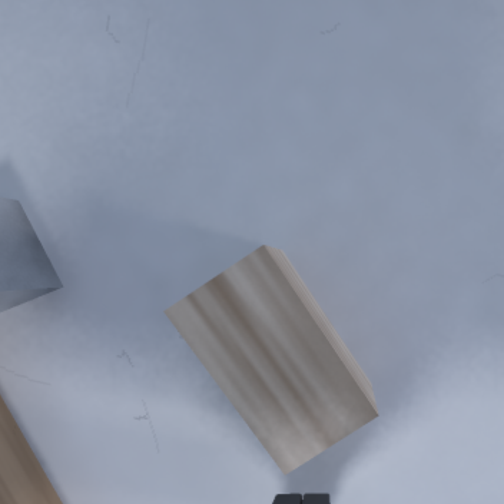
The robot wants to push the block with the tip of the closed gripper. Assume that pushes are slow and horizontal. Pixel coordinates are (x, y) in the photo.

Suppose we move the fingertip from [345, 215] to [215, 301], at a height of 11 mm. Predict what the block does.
It slides, and turns counterclockwise by about 50° (seen from above).
